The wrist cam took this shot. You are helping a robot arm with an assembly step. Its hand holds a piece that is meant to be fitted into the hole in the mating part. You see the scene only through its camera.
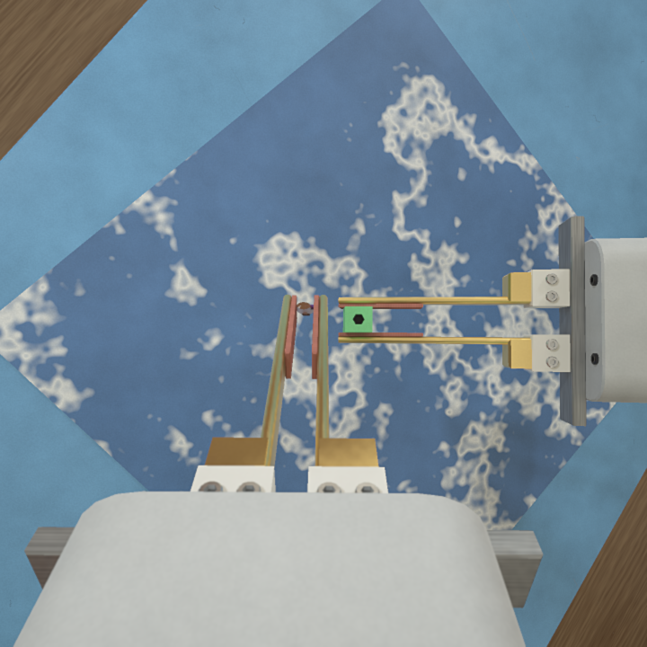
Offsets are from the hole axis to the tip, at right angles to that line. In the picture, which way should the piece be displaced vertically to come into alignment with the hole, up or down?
Down
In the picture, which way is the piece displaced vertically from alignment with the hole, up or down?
Up
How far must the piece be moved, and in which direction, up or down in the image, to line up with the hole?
3 mm down
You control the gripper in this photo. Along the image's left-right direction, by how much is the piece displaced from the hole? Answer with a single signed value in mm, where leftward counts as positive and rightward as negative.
+24 mm
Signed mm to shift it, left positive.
-24 mm
